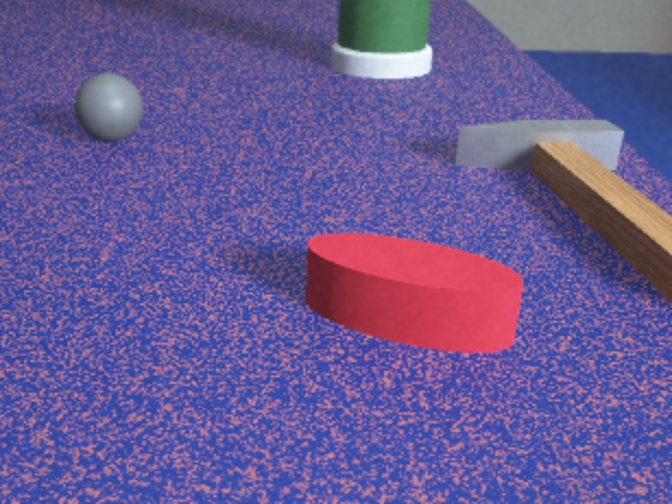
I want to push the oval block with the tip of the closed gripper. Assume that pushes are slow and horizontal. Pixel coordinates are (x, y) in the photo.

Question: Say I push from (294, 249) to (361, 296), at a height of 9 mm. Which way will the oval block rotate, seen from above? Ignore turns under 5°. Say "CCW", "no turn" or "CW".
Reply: CCW

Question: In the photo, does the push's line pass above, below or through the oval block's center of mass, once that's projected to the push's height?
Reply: Below it

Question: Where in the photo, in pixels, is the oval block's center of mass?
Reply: (407, 289)

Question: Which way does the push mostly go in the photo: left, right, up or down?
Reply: right
